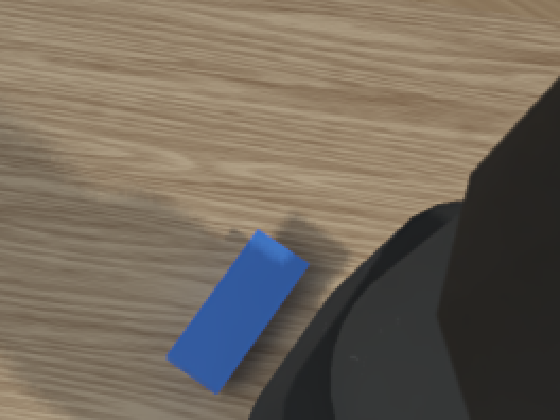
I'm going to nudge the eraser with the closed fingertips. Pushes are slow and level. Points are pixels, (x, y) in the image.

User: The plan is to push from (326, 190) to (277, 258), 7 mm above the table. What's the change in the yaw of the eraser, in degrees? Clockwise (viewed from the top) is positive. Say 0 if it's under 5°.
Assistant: 0
